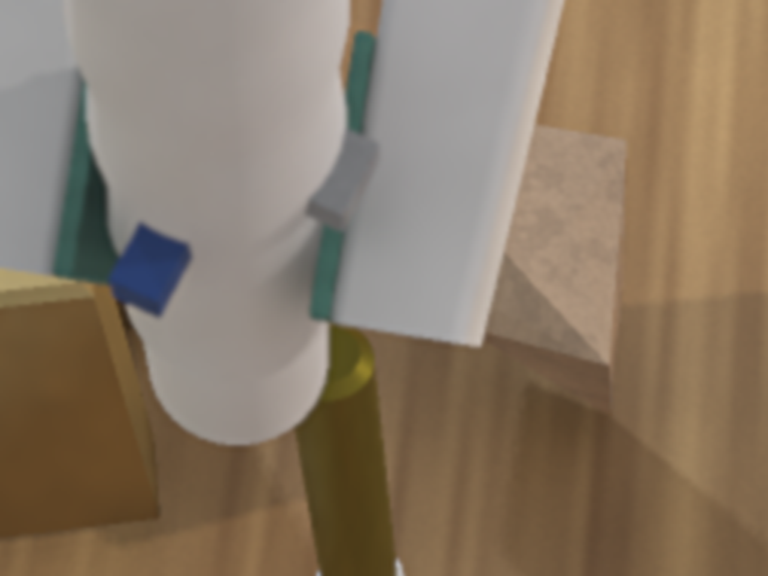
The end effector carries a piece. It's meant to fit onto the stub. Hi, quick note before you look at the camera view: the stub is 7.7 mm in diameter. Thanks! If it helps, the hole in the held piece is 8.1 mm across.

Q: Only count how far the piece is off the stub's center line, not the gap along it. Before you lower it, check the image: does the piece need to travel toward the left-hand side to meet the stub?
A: No

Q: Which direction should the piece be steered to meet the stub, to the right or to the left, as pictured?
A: It should be steered to the right.

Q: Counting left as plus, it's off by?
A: 7.2 mm

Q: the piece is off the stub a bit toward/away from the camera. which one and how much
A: toward, 3.5 mm

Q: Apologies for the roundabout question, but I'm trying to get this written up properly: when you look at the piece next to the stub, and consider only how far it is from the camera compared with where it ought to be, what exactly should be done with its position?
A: Move it farther from the camera

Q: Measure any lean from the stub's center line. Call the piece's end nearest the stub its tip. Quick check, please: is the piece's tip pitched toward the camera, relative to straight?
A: No

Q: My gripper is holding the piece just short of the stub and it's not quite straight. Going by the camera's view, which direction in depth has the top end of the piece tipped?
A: Toward the camera

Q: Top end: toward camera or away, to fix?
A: away

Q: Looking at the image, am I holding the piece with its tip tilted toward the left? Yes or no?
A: Yes

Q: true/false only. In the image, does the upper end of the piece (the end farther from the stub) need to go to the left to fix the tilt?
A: true
